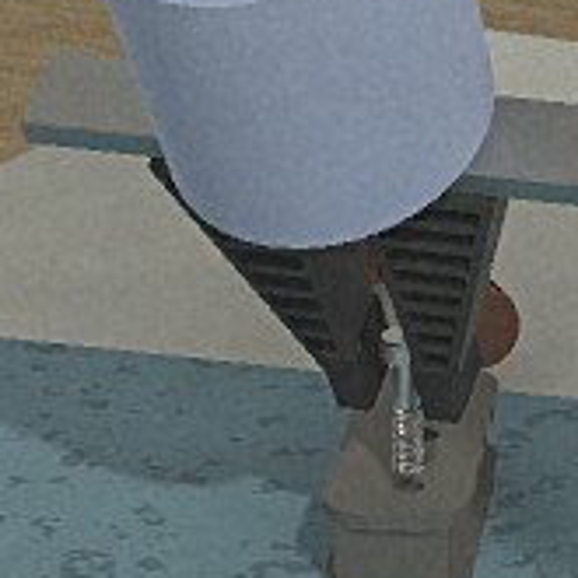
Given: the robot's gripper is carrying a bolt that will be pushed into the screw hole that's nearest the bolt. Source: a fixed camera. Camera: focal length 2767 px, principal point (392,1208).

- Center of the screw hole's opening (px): (407,484)
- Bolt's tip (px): (407,469)
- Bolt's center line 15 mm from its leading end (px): (407,399)
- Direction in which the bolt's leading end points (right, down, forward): [0.01, 0.79, 0.61]
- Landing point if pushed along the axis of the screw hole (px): (408,485)
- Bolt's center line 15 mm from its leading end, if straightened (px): (406,399)
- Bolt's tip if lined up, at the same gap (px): (407,468)
